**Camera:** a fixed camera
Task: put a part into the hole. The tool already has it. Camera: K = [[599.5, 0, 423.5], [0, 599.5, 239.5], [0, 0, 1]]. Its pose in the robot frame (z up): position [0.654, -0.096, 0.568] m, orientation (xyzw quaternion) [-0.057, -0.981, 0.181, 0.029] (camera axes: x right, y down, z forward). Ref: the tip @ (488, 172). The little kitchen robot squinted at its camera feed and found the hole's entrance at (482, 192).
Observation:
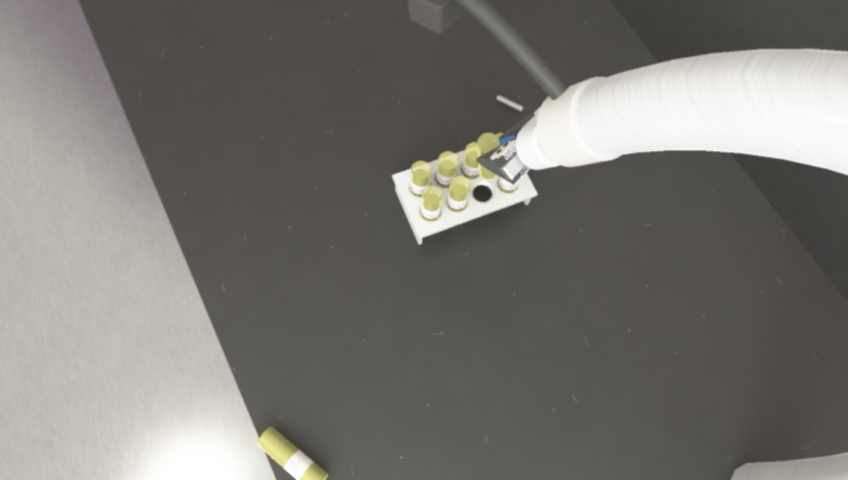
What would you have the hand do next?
Tilt the part's top 6° right and 7° to the far side, pivoting on its tip. Move the part 9.8 mm to the near side. Then push it straight in.
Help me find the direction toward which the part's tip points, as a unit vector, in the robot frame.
[-0.15, -0.07, -0.99]
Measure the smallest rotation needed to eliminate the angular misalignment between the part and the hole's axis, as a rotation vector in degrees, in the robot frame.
[4, -9, 0]
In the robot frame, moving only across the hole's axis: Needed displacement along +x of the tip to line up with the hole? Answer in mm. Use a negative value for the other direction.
4.0
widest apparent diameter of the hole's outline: 20 px
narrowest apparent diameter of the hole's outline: 18 px
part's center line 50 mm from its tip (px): (488, 150)
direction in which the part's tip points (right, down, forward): [0.11, 0.27, 0.96]
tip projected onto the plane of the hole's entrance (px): (485, 183)
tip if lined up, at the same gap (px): (486, 180)
